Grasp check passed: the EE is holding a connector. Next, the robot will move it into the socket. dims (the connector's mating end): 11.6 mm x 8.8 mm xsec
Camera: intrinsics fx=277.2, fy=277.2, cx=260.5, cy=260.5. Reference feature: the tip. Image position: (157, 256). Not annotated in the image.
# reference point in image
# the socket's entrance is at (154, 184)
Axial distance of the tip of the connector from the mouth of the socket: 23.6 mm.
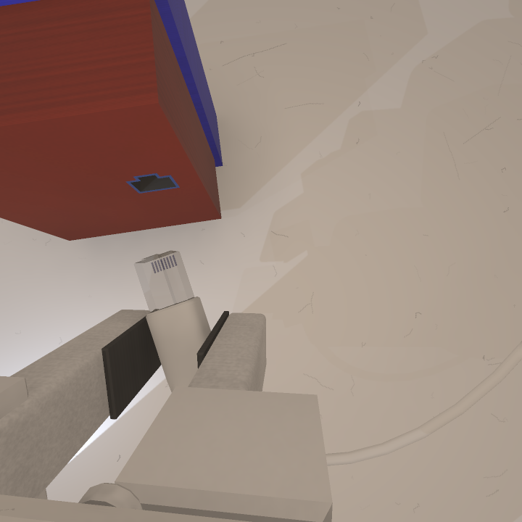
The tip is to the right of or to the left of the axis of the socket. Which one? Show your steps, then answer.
Tip at (157, 256), socket at (154, 184)
Gap along the axis ≈ 23.6 mm
Pushed straight in, it lands at (151, 183)
Its miss has a component of 2.5 px left
Scale that way ≈ 3.42 px/mm
Offset = 2.5 / 3.42 = 0.7 mm
So: Left
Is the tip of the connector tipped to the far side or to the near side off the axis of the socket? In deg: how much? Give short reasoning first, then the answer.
If it were straight, the connector would be seen about 77° from end-on
It's seen about 81° from end-on
Its tail end leans 81 - 77 = 4° to the far side, so its tip points to the near side
So: Near side, 4 degrees
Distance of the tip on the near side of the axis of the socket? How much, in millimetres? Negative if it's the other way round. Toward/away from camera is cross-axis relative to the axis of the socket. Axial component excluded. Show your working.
Tip at (157, 256), socket at (154, 184)
Gap along the axis ≈ 23.6 mm
Pushed straight in, it lands at (151, 183)
Its miss has a component of 1.3 px to the near side
Scale that way ≈ 1.48 px/mm
Offset = 1.3 / 1.48 = 0.9 mm
So: +0.9
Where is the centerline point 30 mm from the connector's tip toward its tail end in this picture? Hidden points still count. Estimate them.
(189, 353)
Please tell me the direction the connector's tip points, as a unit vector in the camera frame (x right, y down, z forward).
[-0.32, -0.95, 0.03]
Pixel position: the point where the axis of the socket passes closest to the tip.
(159, 257)
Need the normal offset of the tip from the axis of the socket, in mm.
1.1 mm
